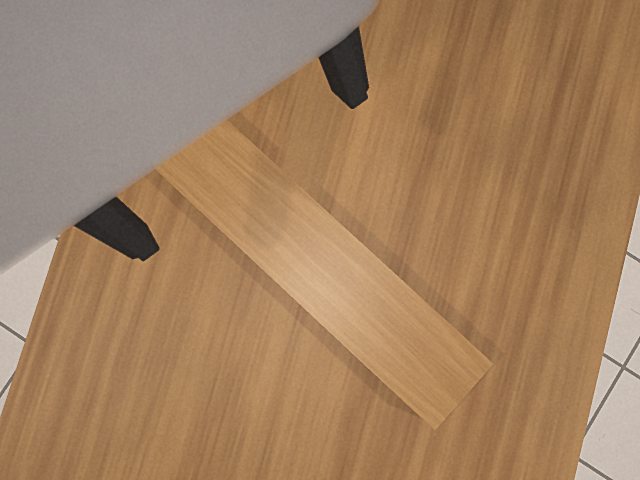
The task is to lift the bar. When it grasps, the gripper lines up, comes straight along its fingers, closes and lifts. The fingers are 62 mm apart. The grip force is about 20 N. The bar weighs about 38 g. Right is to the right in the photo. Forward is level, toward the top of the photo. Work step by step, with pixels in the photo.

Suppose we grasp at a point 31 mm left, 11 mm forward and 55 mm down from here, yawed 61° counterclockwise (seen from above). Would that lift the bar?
Open fingertips: (173, 91) and (192, 255)
Their height above the table: 8 mm
Way in: clear.
The fingers overlap it by 11 mm from their tips.
They meet a corner or a slope.
That's too steep for friction to hold.
Answer: No
